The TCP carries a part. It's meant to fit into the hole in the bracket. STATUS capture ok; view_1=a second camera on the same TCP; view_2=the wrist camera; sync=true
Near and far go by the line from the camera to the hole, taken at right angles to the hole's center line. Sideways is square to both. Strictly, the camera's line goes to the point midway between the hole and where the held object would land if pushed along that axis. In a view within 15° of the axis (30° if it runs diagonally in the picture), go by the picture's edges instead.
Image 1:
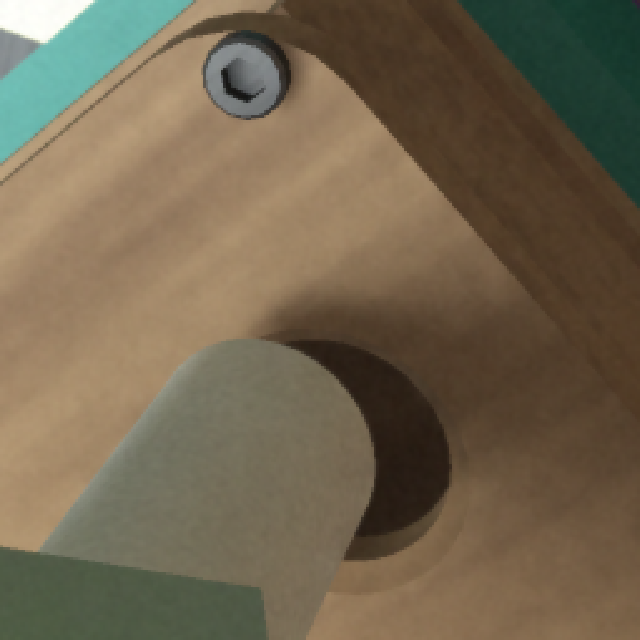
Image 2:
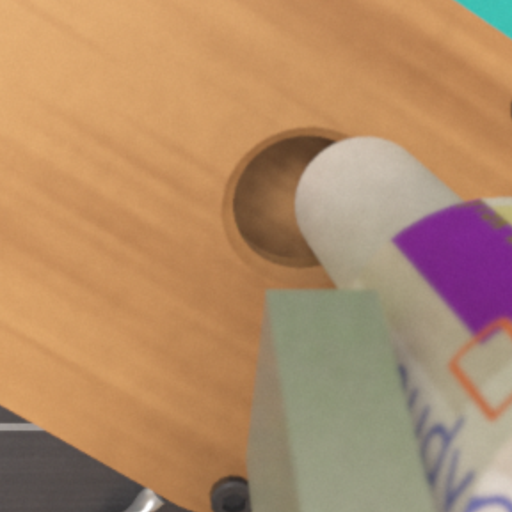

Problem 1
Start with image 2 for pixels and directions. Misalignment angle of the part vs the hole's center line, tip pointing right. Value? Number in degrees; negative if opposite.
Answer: -3
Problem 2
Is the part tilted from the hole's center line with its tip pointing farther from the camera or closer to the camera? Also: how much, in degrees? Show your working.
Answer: If it were straight, the part would be seen about 25° from end-on
It's seen about 23° from end-on
Its back end leans 25 - 23 = 2° closer to the camera, so its tip points farther from the camera
Answer: Farther, 2 degrees
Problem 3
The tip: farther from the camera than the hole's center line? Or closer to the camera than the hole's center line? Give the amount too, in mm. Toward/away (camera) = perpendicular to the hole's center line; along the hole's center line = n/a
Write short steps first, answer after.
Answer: Image 2: tip at (359, 198), hole at (306, 207)
Image 1: tip at (268, 439), hole at (326, 463)
Let g be the gap along the axis, d the offset away from image 2's camera, and s the offset to the right in image 2
s ≈ 6.4 mm
In image 2 it looks 1.9 mm out along the axis: 0.41 g + 0.91 d - 0.04 s = 1.9
In image 1 it looks 0.3 mm out along the axis: 0.55 g - 0.48 d - 0.68 s = 0.3
Solving: g = 7.6 mm, d = -1.0 mm
Answer: Closer, 1.0 mm
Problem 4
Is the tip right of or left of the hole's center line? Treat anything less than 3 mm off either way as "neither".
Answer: Right
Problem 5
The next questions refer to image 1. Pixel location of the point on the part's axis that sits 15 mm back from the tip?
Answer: (203, 546)
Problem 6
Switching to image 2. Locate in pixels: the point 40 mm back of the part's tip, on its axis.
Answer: (473, 330)
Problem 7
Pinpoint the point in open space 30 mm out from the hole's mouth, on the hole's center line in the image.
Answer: (358, 308)
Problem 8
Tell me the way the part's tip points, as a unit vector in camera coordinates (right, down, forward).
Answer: [-0.05, -0.21, 0.98]
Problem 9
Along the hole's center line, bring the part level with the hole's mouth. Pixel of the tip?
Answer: (345, 178)
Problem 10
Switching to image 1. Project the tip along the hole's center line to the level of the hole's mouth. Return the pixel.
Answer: (292, 388)
